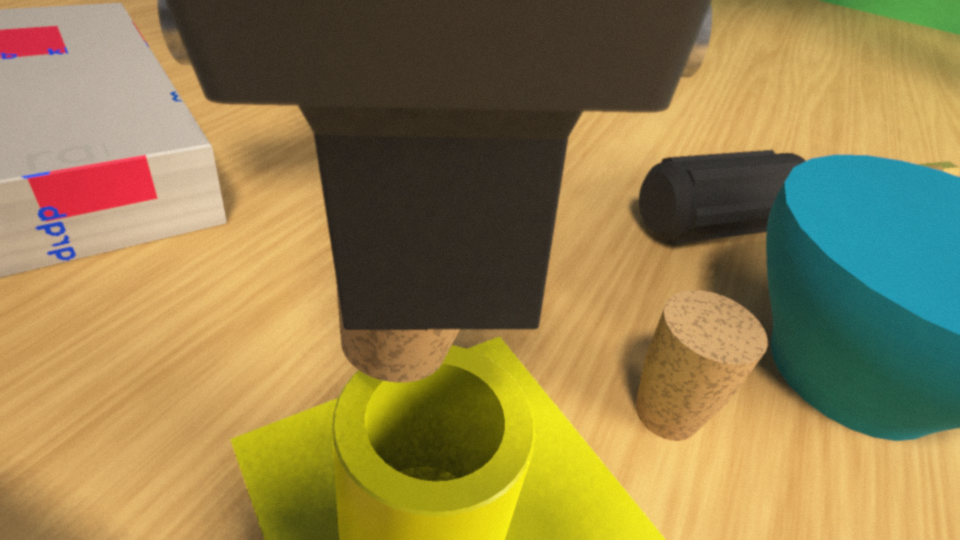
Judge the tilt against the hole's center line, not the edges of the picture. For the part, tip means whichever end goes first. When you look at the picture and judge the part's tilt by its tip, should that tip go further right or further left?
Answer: The tip should go further right.
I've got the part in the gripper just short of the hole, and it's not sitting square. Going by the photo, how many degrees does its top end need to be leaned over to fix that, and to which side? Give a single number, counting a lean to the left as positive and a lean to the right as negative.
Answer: 7°
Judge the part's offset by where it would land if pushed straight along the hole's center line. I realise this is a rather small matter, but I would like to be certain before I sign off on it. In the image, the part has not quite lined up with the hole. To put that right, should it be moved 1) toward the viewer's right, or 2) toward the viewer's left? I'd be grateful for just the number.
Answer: 1
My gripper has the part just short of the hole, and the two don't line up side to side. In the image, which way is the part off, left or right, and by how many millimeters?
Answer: Left, 7 mm
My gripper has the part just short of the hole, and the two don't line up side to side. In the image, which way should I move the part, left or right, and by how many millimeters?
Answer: Right, 7 mm
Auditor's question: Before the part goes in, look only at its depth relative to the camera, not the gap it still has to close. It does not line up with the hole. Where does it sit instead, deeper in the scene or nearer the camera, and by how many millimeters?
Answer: Deeper in the scene, 6 mm
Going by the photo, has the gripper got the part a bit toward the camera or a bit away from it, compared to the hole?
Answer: A bit away from the camera, 6 mm.
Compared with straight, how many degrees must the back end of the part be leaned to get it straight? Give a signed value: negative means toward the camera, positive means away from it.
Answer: -6°
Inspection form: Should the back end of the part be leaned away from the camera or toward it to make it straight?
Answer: The back end should be leaned 6° toward the camera.
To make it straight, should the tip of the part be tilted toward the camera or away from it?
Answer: The tip should be tilted 6° away from the camera.
